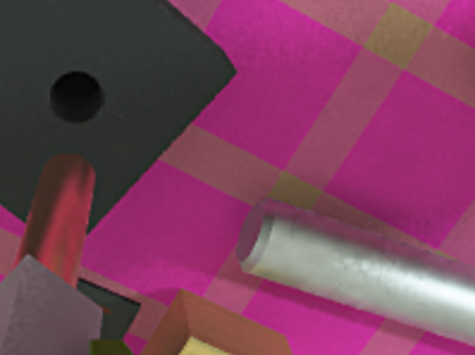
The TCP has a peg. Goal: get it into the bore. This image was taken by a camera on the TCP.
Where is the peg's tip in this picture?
(68, 177)
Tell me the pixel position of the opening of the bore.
(76, 98)
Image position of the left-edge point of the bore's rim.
(50, 95)
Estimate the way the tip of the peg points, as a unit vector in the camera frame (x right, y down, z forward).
[0.08, -0.48, 0.87]
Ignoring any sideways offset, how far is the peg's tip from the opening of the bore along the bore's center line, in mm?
29.2 mm
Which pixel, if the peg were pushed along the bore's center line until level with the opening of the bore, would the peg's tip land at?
(72, 131)
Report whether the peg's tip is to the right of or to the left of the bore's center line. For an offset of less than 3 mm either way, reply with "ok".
ok
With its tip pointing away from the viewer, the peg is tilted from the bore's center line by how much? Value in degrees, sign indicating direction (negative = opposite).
-7
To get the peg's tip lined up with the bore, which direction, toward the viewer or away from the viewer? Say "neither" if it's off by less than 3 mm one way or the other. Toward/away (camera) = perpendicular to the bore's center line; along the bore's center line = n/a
toward
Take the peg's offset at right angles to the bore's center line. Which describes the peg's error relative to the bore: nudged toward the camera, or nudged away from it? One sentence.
It's nudged away from the camera.
